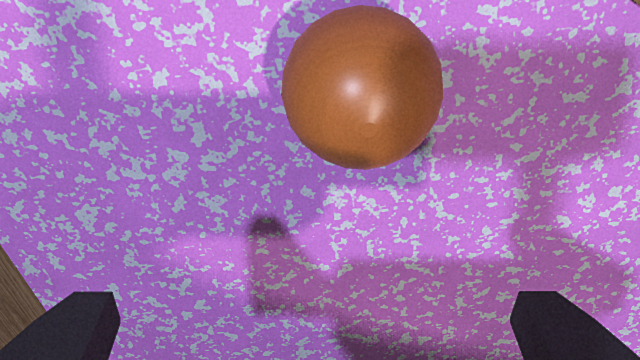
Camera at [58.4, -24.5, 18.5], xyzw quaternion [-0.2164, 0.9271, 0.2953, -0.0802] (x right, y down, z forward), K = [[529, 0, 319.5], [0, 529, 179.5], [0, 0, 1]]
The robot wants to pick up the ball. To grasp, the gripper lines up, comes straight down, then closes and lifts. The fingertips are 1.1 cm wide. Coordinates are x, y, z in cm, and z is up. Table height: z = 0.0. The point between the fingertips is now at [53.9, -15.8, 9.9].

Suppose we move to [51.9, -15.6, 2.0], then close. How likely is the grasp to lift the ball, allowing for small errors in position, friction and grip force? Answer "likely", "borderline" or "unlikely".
unlikely

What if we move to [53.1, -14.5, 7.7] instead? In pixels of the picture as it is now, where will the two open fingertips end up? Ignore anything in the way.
[154, 281] and [482, 281]

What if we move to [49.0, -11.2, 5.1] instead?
[250, 317] and [496, 316]

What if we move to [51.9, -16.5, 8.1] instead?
[218, 258] and [565, 259]

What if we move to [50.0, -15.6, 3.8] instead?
[276, 205] and [541, 206]

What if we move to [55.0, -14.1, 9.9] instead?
[55, 335] and [436, 334]

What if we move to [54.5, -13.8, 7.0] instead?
[106, 265] and [424, 265]
